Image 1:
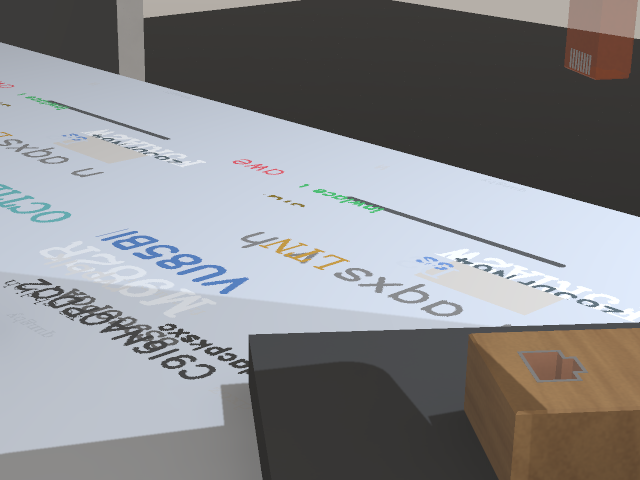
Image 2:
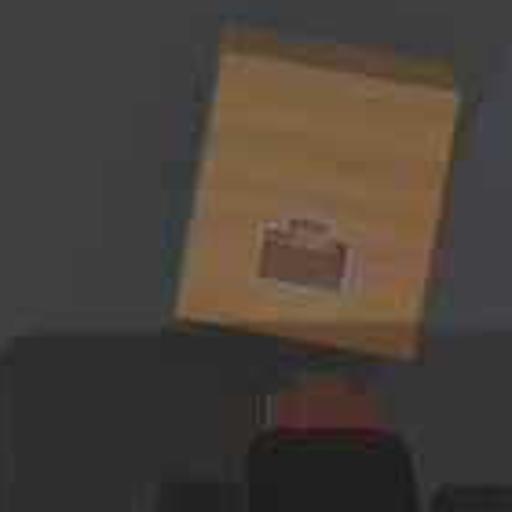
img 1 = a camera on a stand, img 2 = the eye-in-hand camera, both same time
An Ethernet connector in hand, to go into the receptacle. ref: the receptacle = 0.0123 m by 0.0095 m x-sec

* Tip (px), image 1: (595, 73)
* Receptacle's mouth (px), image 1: (548, 365)
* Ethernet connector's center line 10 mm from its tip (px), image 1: (601, 17)
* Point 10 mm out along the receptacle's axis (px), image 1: (553, 318)
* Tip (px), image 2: (319, 421)
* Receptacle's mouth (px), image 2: (302, 260)
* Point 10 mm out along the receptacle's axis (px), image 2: (306, 288)
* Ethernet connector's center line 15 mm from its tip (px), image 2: (327, 493)
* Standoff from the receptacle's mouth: 57.0 mm
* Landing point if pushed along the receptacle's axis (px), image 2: (298, 229)
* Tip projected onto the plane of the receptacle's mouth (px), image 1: (567, 361)
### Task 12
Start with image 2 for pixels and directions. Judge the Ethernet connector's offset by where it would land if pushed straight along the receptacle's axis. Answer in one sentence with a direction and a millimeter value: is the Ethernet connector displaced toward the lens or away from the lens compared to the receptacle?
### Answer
It is displaced 4.5 mm toward the lens.
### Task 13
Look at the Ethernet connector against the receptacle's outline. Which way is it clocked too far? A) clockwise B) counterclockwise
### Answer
B
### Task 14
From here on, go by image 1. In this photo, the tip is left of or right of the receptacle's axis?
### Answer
Right
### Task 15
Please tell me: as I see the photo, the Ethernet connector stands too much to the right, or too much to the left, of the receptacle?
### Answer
Too much to the right
